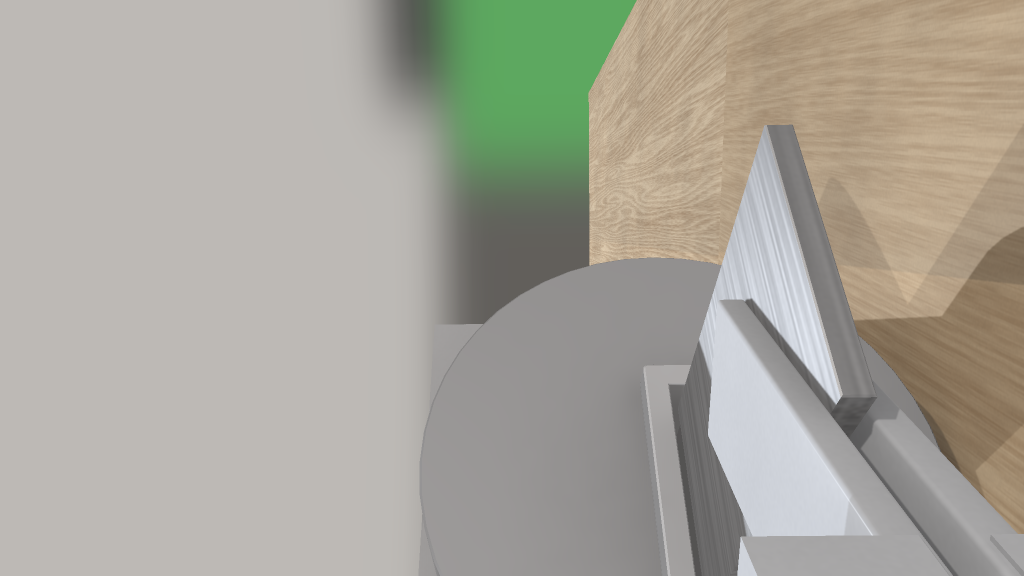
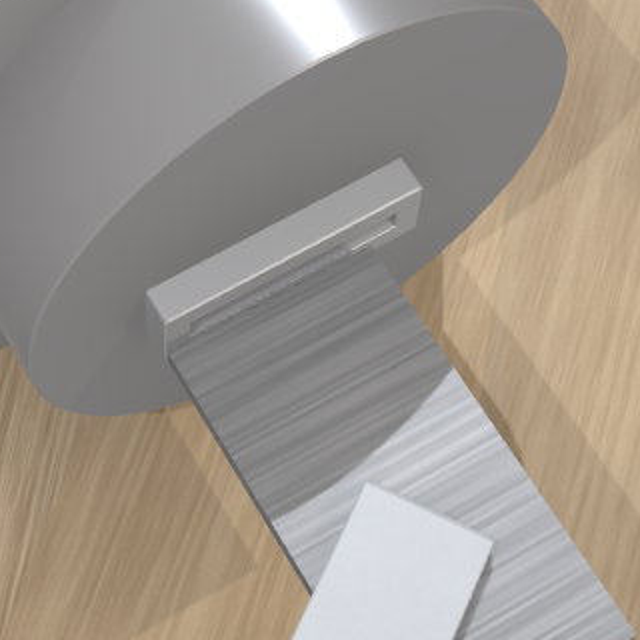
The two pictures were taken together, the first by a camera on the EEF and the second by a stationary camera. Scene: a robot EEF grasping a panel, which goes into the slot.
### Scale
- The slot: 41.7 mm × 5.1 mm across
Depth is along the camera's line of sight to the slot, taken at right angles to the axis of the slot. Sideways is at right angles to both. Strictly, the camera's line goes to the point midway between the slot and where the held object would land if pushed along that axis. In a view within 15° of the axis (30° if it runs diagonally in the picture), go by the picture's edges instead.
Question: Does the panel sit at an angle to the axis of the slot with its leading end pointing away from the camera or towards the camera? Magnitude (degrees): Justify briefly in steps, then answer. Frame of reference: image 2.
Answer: Leading end at (269, 302)
50 mm back along its center line: (430, 551)
If it were straight, that would be at (433, 550)
The difference has a component of 0.3 px towards the camera
At about 1.53 px/mm, that's 0.3 / 1.53 = 0.2 mm
Its tail end leans asin(0.2 / 50) = 0° that way
Answer: 0 deg

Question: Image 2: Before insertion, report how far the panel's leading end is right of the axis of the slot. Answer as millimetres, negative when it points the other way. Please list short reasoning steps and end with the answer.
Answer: Leading end at (269, 302), slot at (295, 273)
Gap along the axis ≈ 2.5 mm
Pushed straight in, it lands at (262, 290)
Its miss has a component of 36.8 px left
Scale that way ≈ 5.82 px/mm
Offset = 36.8 / 5.82 = 6.3 mm
Answer: -6.3

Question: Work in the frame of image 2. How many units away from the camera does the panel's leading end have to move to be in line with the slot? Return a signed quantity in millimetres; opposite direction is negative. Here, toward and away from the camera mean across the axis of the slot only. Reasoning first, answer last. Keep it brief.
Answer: Image 2: leading end at (269, 302), slot at (295, 273)
Image 1: leading end at (700, 502), slot at (694, 475)
Let g be the gap along the axis, d the offset away from image 2's camera, and s the offset to the right in image 2
s ≈ -6.3 mm
In image 2 it looks 1.6 mm out along the axis: 0.93 g + 0.36 d = 1.6
In image 1 it looks 2.8 mm across the axis (right is positive): 0.73 d - 0.68 s = 2.8
Solving: g = 2.5 mm, d = -2.0 mm
Answer: 2.0
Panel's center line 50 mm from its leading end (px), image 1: (760, 365)
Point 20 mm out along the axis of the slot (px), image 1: (713, 427)
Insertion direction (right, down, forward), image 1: [0.01, 0.61, 0.79]
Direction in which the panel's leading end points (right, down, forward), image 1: [0.02, 0.61, 0.80]
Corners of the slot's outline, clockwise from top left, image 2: (190, 323), (397, 213), (395, 226), (190, 336)
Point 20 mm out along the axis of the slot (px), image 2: (358, 367)
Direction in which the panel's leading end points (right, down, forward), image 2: [-0.49, -0.71, 0.51]
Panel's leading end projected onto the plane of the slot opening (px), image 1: (698, 507)
